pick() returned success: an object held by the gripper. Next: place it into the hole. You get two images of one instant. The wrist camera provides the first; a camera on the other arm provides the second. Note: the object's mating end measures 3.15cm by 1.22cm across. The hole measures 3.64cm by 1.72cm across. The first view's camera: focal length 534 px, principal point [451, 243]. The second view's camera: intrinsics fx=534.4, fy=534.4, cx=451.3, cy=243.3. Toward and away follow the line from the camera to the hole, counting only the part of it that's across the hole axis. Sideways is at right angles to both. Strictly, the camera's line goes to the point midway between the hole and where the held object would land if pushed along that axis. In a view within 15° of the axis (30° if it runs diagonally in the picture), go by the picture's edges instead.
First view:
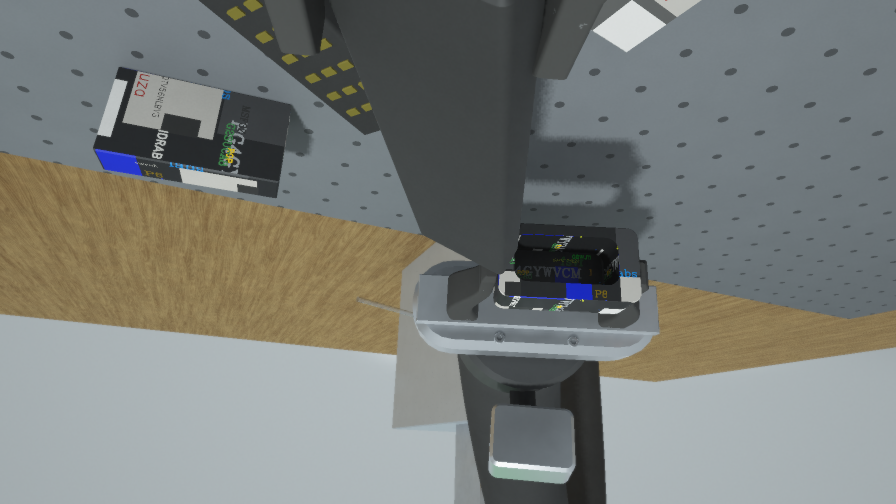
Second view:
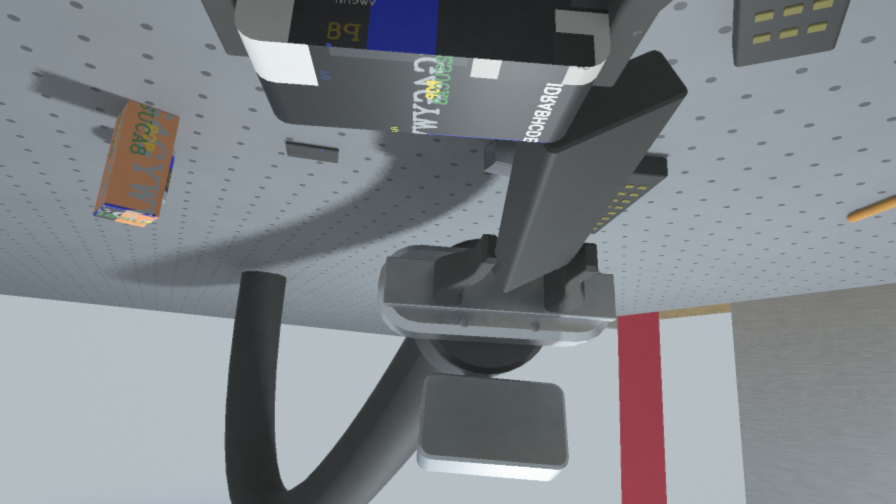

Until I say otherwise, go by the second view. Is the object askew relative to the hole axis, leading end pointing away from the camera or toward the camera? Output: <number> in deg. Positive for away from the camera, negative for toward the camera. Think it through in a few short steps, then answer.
Leading end at [606, 98]
50 mm back along its center line: [561, 198]
If it were straight, that would be at [544, 198]
The difference has a component of 5.1 px away from the camera
At about 3.18 px/mm, that's 5.1 / 3.18 = 1.6 mm
Its rear end leans asin(1.6 / 50) = 2° that way, so its leading end points toward the camera
Answer: -2
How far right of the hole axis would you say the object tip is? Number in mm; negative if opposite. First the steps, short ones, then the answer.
Leading end at [606, 98], hole at [430, 61]
Gap along the axis ≈ 9.7 mm
Pushed straight in, it lands at [626, 67]
Its miss has a component of 186.4 px right
Scale that way ≈ 5.71 px/mm
Offset = 186.4 / 5.71 = 32.6 mm
Answer: 32.6
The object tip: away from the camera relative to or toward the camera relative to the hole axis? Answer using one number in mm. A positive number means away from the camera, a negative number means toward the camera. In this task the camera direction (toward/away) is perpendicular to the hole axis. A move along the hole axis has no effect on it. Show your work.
The second view: leading end at [606, 98], hole at [430, 61]
The first view: leading end at [468, 239], hole at [566, 259]
Let g be the gap along the axis, d the offset away from the second view's camera, and s the offset to the right in the second view
s ≈ 32.6 mm
In the second view it looks 3.9 mm out along the axis: 0.6 g - 0.77 d + 0.22 s = 3.9
In the first view it looks -13.9 mm out along the axis: 0.36 g + 0.57 d - 0.74 s = -13.9
Solving: g = 9.7 mm, d = 11.8 mm
Answer: 11.8
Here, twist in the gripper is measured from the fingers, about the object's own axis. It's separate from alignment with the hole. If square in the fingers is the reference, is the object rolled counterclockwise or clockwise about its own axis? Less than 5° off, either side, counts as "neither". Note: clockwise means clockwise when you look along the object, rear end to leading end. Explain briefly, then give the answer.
Across its leading end, its midline runs from [592, 76] to [621, 120]
Square in the fingers, that would run from [605, 74] to [608, 122]
So it's rolled about 27° clockwise
Answer: clockwise
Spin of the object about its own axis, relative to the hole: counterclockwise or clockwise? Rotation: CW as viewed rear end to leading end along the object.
clockwise
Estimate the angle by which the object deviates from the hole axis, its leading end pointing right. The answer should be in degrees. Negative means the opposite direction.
-5
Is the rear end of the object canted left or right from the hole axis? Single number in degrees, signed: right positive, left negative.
5
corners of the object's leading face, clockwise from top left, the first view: [437, 206], [516, 246], [501, 274], [421, 232]
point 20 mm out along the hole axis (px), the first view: [580, 240]
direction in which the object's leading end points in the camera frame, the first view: [0.08, 0.32, 0.94]
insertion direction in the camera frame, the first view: [-0.01, 0.31, 0.95]
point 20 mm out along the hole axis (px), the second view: [426, 122]
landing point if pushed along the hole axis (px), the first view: [467, 248]
